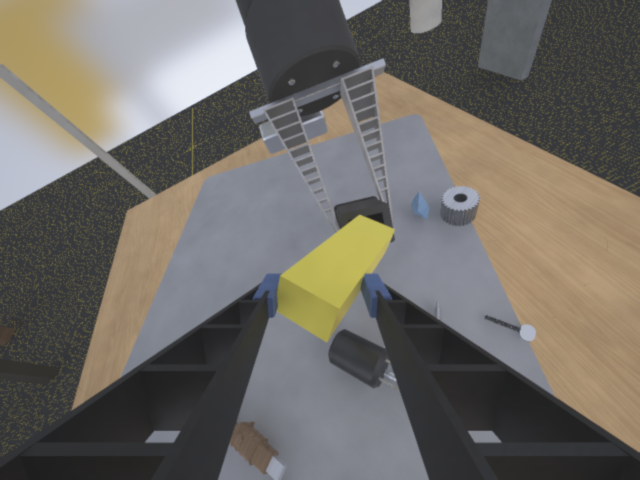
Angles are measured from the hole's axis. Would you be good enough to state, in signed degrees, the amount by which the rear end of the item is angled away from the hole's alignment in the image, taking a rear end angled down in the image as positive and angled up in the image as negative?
+7°

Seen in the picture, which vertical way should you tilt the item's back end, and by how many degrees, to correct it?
Up, 7°

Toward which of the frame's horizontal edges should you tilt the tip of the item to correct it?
Toward the bottom edge

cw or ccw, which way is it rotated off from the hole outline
cw

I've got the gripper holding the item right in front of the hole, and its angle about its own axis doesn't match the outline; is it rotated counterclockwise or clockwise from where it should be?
It's rotated 30° clockwise from where it should be.

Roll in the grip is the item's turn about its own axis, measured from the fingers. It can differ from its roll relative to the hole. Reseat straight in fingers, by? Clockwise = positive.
-15°

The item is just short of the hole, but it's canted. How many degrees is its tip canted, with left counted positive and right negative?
-27°

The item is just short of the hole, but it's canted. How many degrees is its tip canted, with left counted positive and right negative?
-27°

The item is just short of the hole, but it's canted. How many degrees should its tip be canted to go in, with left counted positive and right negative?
+27°
